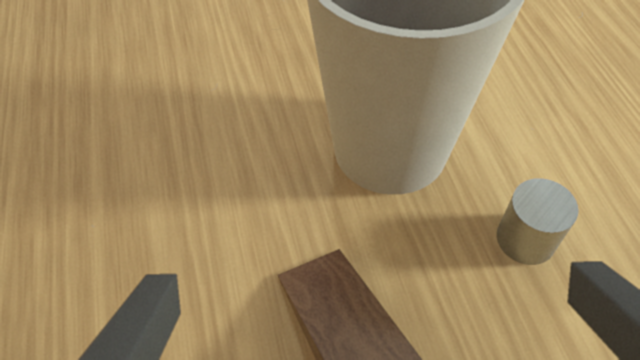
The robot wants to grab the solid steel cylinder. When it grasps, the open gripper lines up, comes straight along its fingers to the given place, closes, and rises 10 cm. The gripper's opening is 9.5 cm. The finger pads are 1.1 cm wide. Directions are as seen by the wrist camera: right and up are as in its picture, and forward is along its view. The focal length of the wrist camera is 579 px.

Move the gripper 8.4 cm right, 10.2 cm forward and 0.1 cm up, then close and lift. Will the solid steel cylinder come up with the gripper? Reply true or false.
false

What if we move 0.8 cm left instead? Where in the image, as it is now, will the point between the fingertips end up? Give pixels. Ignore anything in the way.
(342, 288)

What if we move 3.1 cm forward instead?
(364, 269)
